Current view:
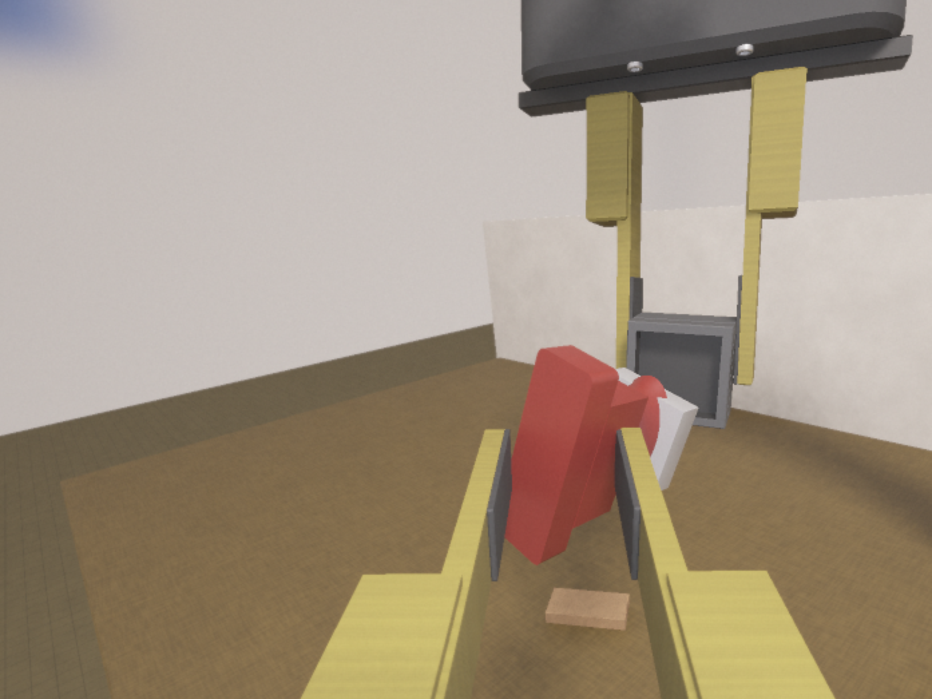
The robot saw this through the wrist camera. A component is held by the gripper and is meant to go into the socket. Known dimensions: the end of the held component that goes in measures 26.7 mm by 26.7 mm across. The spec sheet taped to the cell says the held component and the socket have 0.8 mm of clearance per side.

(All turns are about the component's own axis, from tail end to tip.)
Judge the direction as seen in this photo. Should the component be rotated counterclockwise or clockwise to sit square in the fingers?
Counterclockwise

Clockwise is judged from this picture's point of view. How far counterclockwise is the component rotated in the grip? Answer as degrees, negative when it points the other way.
-20

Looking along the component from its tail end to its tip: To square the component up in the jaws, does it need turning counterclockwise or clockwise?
Counterclockwise

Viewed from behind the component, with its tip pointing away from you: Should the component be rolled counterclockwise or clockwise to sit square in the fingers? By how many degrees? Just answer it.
Counterclockwise, 20°
